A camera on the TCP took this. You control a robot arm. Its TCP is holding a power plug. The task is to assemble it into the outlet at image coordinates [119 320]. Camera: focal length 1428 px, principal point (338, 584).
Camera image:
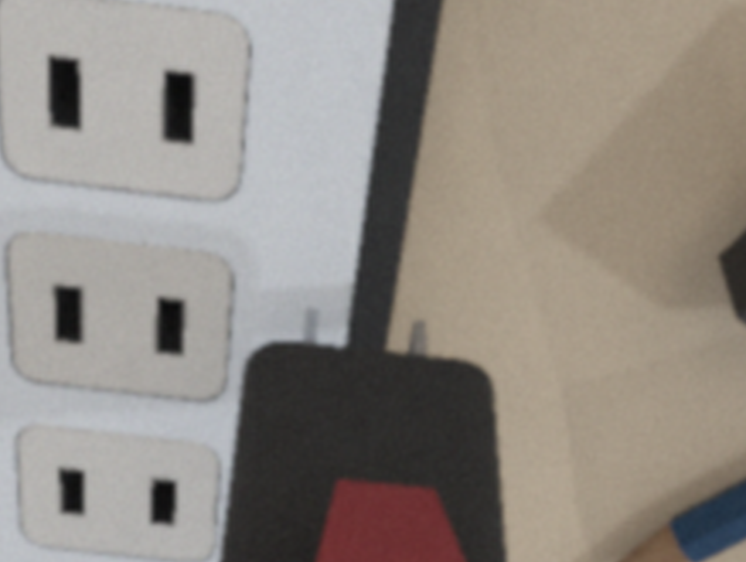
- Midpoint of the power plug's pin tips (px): (363, 334)
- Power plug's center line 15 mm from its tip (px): (360, 413)
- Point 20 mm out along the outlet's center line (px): (93, 416)
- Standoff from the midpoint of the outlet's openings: 7.7 mm
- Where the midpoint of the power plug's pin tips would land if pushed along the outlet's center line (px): (364, 299)
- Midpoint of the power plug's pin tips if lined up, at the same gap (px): (110, 355)
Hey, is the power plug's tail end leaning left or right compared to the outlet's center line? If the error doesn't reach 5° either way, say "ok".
ok
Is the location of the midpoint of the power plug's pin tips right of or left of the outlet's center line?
Right
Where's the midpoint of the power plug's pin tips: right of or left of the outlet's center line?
Right
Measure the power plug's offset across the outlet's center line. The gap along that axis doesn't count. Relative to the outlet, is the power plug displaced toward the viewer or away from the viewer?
Toward the viewer
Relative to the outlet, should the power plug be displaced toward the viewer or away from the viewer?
Away from the viewer
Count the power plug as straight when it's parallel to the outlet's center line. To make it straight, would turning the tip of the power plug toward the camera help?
No
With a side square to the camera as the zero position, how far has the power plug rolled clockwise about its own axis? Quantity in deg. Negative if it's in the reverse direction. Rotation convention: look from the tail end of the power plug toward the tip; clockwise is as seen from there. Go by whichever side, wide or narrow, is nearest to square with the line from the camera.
6
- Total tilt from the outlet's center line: 2°
